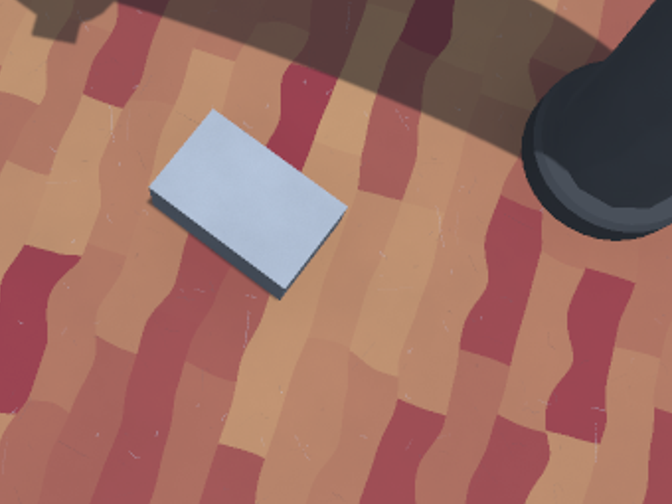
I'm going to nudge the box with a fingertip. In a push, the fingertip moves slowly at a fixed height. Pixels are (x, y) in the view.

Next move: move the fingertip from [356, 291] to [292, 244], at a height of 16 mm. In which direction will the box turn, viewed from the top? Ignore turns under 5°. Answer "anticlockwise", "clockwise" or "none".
none
